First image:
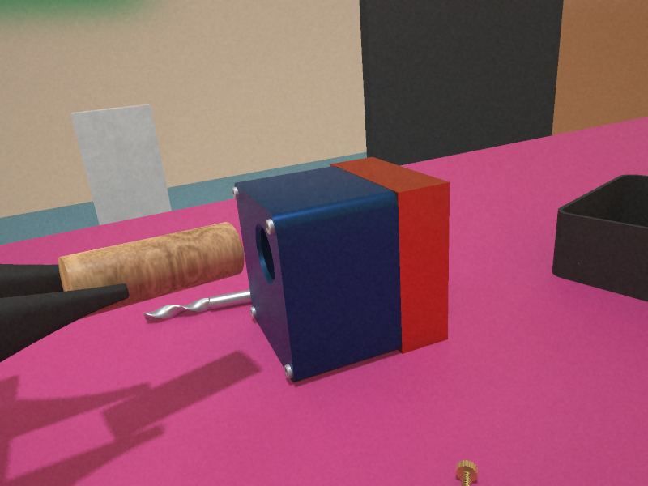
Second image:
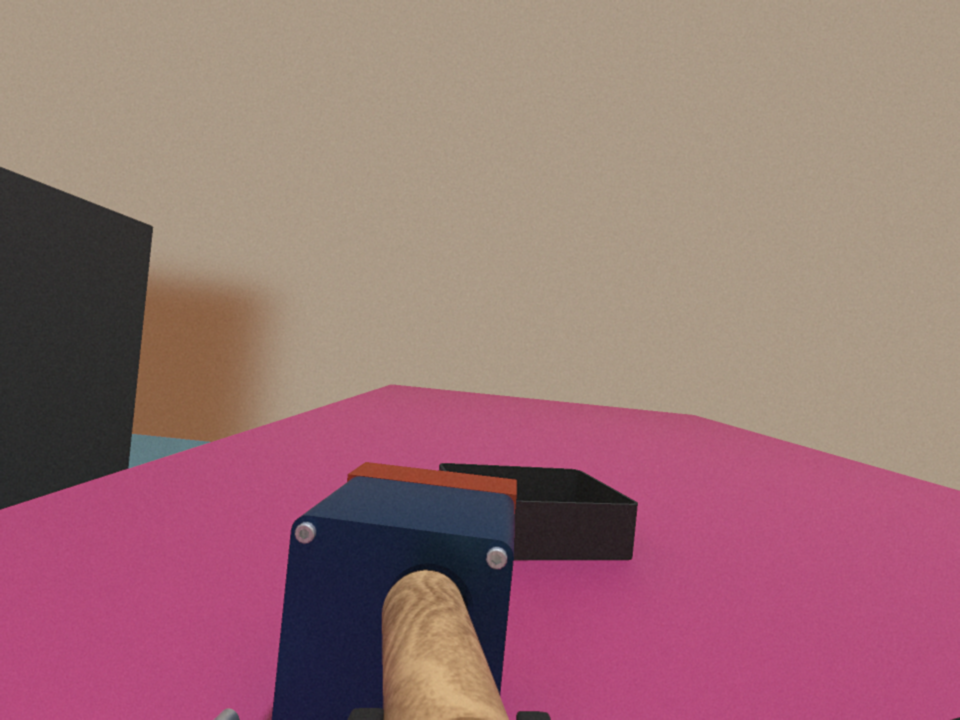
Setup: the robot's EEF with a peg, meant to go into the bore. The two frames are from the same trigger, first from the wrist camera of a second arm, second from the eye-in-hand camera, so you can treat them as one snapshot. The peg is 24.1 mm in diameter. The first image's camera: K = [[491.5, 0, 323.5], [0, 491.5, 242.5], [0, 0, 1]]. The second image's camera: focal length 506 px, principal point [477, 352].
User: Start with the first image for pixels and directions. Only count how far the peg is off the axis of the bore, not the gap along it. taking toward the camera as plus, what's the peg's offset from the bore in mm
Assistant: +2.5 mm
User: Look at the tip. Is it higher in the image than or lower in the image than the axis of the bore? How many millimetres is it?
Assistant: 5.8 mm higher
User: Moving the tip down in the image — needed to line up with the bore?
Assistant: yes
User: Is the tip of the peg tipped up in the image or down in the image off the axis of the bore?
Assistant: up
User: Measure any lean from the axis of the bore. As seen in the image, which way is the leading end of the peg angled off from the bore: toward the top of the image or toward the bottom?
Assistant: top
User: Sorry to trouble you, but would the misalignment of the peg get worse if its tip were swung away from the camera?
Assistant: Yes
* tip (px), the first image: [231, 248]
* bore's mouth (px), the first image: [264, 254]
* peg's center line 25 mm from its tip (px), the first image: [177, 261]
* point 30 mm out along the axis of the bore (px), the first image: [199, 268]
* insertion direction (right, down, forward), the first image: [0.92, -0.21, 0.33]
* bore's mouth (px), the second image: [429, 608]
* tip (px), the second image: [423, 612]
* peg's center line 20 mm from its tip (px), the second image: [430, 647]
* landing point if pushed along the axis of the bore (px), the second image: [431, 589]
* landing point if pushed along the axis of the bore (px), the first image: [262, 241]
